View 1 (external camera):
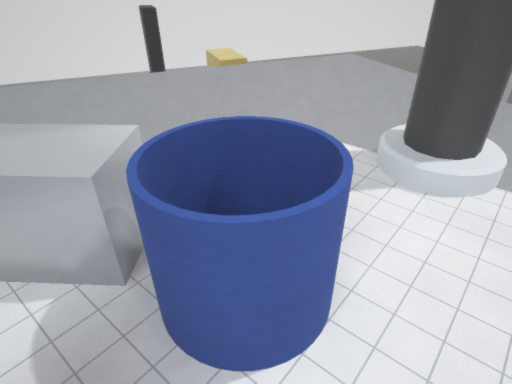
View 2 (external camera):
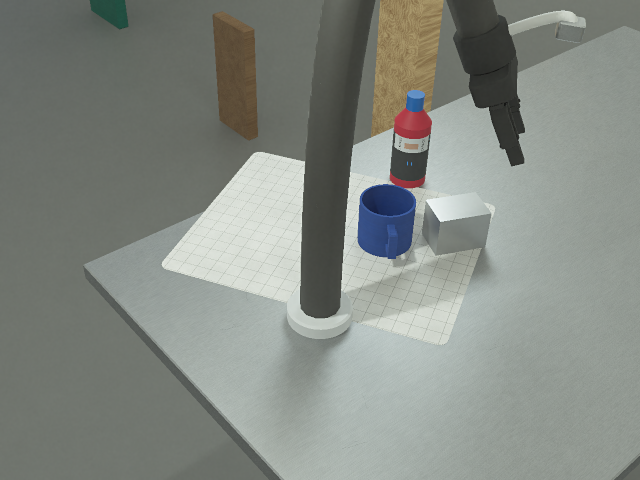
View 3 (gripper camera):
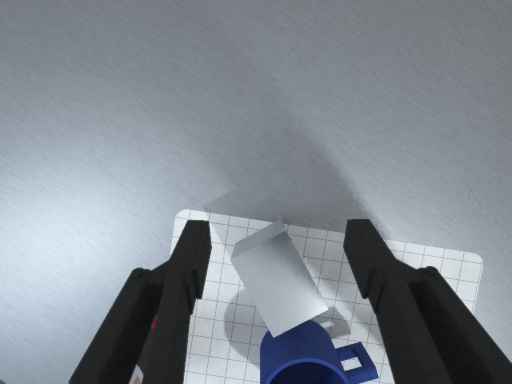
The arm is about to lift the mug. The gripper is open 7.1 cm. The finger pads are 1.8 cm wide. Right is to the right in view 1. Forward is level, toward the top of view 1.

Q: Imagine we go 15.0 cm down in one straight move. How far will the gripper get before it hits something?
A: All the way
